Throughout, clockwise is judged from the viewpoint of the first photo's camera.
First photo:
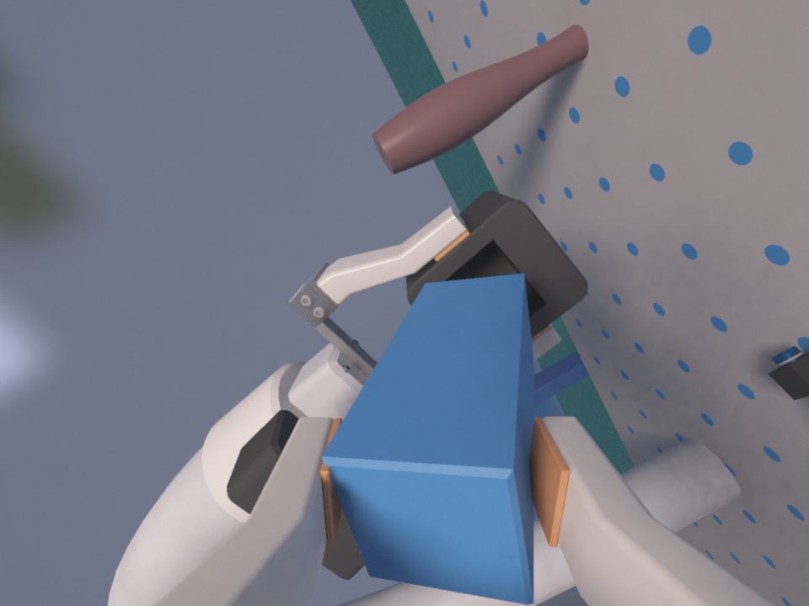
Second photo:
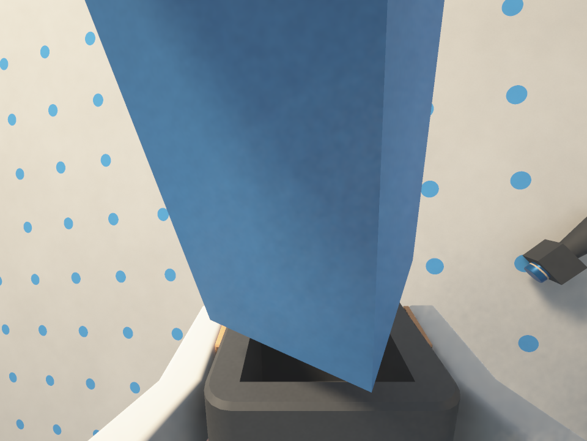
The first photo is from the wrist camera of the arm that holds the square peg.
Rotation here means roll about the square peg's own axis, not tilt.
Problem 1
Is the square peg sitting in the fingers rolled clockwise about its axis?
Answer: No

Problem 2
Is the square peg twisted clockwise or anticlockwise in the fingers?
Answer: Anticlockwise
